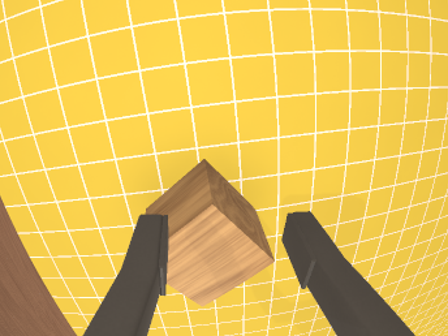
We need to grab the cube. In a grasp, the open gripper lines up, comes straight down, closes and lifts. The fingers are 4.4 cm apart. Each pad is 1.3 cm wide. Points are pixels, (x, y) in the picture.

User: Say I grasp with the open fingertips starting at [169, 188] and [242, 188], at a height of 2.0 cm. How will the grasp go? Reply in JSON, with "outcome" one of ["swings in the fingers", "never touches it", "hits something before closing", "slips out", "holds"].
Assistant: {"outcome": "slips out"}
